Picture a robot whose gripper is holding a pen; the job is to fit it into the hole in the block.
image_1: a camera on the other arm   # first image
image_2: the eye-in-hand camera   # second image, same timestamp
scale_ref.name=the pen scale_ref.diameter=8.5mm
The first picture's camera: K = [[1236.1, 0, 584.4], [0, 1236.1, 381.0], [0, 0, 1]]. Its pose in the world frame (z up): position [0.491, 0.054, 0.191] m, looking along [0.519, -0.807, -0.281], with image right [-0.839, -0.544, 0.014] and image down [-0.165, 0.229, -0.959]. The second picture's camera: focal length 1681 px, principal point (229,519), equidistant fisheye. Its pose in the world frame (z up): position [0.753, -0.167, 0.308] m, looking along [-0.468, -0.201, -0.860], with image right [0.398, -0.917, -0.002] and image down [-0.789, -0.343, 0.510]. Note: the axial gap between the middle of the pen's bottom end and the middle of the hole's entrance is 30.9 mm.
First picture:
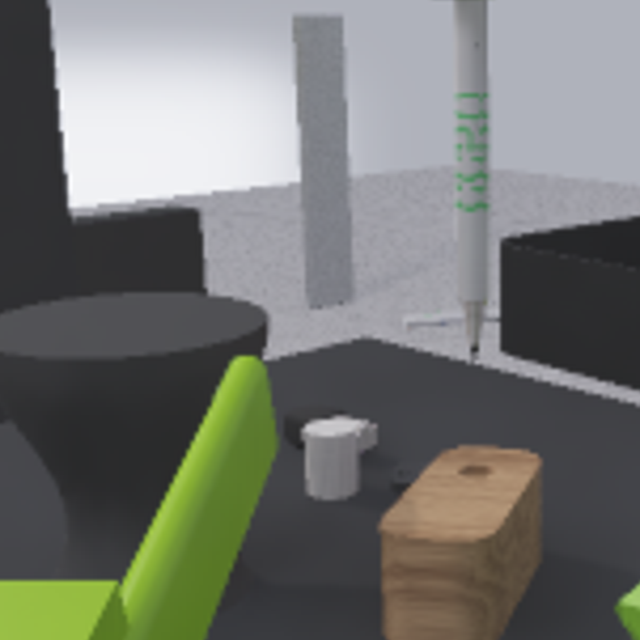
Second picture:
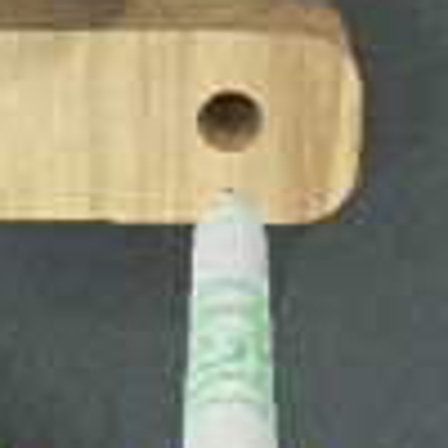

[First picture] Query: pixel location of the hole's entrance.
(477,470)
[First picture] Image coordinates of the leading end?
(474,361)
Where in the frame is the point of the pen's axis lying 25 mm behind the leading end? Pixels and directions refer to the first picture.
(473,267)
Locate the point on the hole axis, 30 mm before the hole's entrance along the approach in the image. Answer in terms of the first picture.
(475,364)
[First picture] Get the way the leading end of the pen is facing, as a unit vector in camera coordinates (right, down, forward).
[-0.01, 0.96, 0.28]
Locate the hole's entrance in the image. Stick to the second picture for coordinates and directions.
(230,122)
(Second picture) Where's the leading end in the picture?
(230,190)
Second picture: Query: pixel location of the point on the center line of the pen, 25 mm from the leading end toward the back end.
(230,262)
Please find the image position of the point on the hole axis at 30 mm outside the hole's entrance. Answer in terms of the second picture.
(229,190)
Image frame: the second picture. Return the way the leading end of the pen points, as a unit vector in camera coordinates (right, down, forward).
[0.00, -0.51, 0.86]
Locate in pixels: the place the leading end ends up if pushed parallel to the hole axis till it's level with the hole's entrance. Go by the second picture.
(230,120)
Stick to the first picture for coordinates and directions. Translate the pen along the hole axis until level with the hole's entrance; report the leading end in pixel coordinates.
(475,470)
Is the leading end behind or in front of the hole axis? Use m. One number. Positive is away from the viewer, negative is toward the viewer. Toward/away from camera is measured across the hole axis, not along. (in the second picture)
-0.0004
